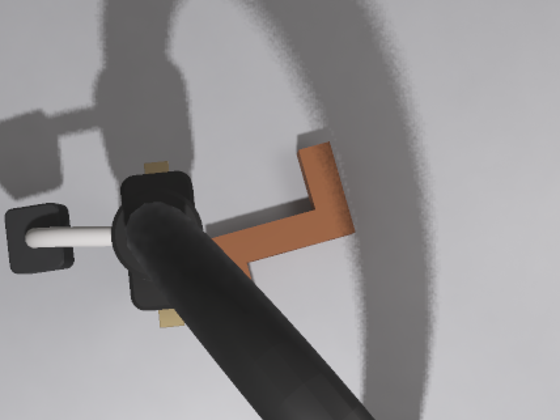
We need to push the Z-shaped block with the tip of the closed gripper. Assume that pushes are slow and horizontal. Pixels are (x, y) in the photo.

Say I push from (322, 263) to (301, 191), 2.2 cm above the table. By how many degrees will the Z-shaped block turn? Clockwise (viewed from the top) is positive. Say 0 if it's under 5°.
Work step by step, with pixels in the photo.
In the photo, it goes mostly up.
The center of mass is at (280, 236).
The push's line passes right of the center of mass.
Pushing up, right of the center of mass, turns it counterclockwise.
Answer: -33
